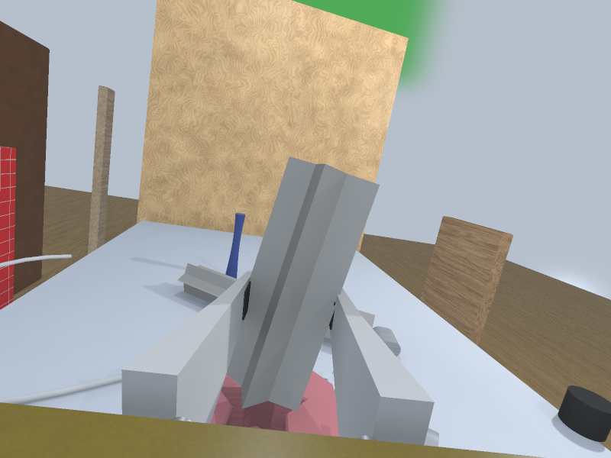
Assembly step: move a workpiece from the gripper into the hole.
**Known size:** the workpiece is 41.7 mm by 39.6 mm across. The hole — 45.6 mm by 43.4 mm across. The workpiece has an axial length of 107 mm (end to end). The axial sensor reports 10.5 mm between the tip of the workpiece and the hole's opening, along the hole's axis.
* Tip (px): (263, 382)
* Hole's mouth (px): (260, 402)
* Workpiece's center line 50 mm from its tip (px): (295, 288)
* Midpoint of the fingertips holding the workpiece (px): (291, 286)
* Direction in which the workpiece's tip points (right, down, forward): [-0.32, 0.94, 0.11]
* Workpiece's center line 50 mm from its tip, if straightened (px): (281, 287)
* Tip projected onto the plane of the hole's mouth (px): (259, 401)
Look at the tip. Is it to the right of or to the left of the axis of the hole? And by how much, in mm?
Left, 0.4 mm
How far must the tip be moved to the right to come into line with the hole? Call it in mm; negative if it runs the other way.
0.4
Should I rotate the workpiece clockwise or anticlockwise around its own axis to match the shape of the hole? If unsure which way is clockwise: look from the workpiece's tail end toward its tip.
Clockwise
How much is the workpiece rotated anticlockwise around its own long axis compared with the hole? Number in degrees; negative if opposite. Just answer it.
17.4
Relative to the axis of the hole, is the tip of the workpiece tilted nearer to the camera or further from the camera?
Nearer
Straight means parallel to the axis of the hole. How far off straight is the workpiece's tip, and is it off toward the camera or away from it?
3.6°, toward the camera
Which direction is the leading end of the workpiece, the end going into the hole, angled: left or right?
left
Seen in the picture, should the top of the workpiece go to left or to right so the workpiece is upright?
left
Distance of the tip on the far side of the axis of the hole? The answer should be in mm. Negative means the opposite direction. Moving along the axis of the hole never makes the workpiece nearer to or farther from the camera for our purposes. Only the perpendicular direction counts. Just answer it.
0.6
